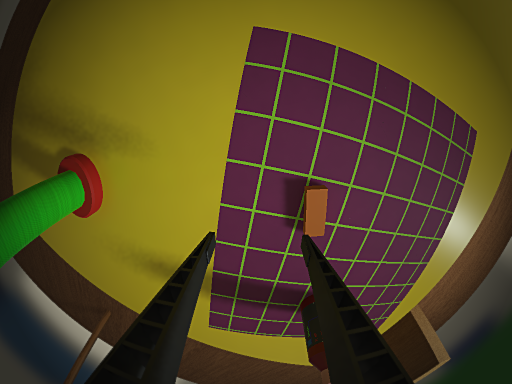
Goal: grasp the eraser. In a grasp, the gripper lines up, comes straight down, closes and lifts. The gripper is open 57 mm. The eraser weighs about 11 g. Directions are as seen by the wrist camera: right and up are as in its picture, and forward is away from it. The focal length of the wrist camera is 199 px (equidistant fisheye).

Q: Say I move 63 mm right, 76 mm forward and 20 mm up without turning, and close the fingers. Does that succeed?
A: Yes.
